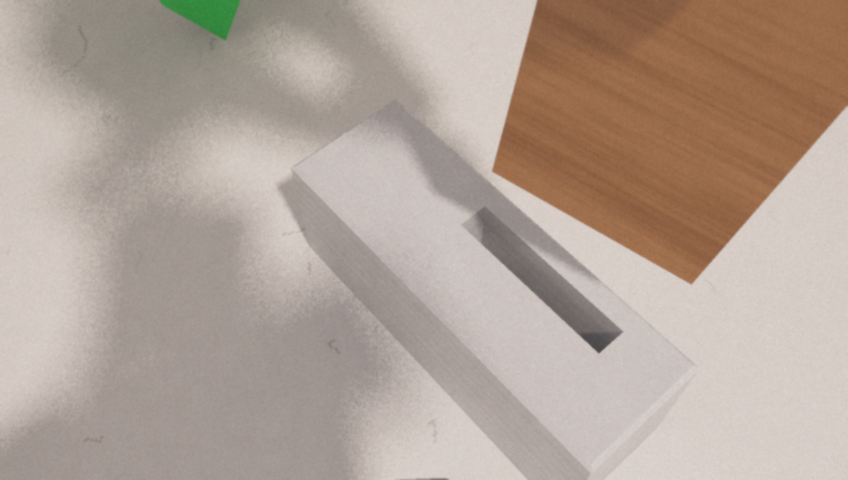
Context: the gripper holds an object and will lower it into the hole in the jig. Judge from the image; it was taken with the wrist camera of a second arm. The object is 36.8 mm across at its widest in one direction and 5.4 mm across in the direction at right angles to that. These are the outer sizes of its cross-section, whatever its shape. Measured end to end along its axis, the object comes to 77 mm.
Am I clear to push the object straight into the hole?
No. Tilt the object's top 5.4° to the left and 2.9° away from the viewer, pivoting on its bottom. Turn it 16.6° clockwise, as seen from its top. Move the object 6.9 mm to the left and 3.3 mm away from the viewer. Then slide it straight in.

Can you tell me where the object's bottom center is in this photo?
(595, 215)

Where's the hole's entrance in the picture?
(538, 276)

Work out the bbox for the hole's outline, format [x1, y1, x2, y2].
[460, 206, 623, 354]

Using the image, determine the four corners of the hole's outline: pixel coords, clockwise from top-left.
(460, 224), (485, 206), (623, 331), (598, 354)

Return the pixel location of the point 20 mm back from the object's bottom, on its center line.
(631, 146)

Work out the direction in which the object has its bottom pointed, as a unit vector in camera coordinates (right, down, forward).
[-0.07, 0.46, 0.88]

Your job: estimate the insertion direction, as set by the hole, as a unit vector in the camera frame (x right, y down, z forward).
[0.00, 0.53, 0.85]

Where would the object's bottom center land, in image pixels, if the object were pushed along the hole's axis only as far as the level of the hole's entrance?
(569, 299)
